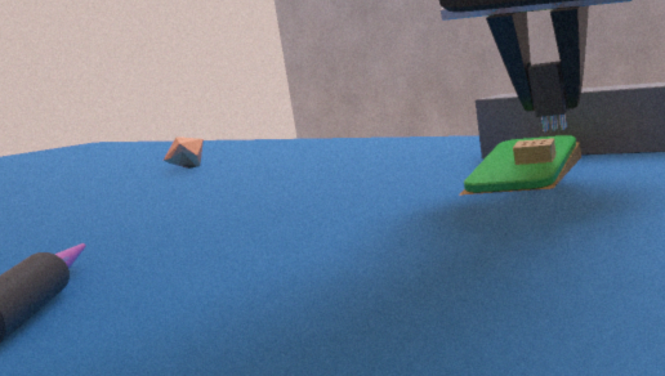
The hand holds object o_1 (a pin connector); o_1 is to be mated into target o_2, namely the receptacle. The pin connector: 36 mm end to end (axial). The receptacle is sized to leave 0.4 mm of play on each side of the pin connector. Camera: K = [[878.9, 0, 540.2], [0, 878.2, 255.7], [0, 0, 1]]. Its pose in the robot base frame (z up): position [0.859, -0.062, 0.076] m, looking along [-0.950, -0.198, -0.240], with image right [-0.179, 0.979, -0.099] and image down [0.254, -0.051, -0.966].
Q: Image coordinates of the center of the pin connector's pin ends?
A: (555, 129)

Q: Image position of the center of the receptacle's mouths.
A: (533, 143)

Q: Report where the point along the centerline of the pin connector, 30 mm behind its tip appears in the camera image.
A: (546, 75)

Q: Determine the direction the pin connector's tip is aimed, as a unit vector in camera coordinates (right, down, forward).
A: [0.16, 0.93, 0.33]

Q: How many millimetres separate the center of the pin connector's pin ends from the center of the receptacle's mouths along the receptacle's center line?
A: 7.5 mm

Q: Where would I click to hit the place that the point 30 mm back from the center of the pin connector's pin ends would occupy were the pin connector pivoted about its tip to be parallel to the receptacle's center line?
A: (549, 74)

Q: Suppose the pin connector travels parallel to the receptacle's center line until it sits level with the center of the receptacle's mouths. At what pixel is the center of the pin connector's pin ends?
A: (556, 142)

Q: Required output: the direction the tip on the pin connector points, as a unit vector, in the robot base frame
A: [-0.11, 0.04, -0.99]

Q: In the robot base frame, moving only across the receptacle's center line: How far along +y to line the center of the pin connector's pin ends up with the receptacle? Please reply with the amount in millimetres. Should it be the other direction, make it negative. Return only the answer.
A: -13.8

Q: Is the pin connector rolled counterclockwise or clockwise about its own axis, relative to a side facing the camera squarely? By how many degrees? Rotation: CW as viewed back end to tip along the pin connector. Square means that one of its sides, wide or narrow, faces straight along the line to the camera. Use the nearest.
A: Can't tell exactly from this view: probably between 32.0 degrees clockwise and 4.0 degrees clockwise. A closer look or another angle would help.

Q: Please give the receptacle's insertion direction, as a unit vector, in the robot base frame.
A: [-0.09, 0.00, -1.00]

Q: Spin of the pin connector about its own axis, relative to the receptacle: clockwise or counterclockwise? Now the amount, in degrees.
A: Can't tell exactly from this view: somewhere between 23.0 degrees clockwise and 4.0 degrees counterclockwise. A closer look or another angle would help.

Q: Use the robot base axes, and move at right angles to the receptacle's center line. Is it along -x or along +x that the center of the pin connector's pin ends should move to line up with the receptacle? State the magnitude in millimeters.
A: Unclear from this view: probably between 13.0 mm -x and 2.0 mm -x. A closer look or another angle would help.

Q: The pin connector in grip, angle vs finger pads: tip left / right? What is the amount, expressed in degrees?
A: right, 2.4 degrees

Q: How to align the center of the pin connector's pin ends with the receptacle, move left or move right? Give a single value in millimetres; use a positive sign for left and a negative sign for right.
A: 12.8

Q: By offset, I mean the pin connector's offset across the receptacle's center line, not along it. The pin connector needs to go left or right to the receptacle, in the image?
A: Left

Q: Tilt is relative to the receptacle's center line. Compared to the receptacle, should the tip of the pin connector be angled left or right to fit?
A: Left.

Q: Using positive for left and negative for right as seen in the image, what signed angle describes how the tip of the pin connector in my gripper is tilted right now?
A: -2.6°

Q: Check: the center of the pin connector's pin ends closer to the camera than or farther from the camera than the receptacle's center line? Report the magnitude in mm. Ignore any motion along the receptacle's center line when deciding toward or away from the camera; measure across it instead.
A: Unclear from this view: somewhere between 17.0 mm closer and 2.0 mm closer. A closer look or another angle would help.
